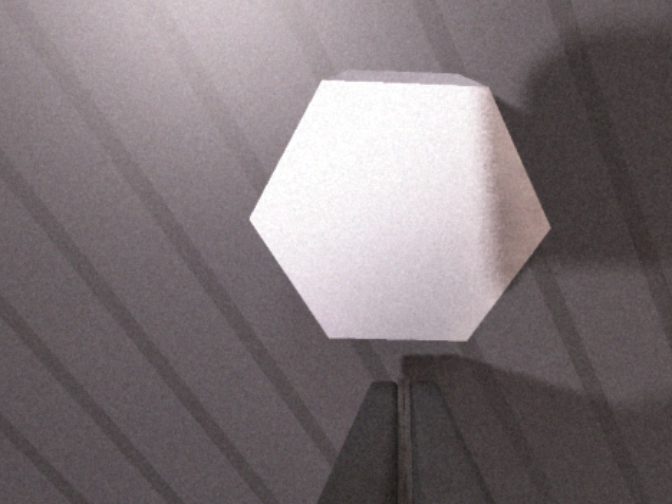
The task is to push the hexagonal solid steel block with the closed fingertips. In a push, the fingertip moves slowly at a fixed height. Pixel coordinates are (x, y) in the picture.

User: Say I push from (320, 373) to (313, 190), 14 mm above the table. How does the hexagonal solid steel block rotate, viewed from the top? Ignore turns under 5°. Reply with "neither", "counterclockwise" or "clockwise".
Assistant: clockwise

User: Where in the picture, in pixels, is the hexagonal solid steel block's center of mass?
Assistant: (401, 190)

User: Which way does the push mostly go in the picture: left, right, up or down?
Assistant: up
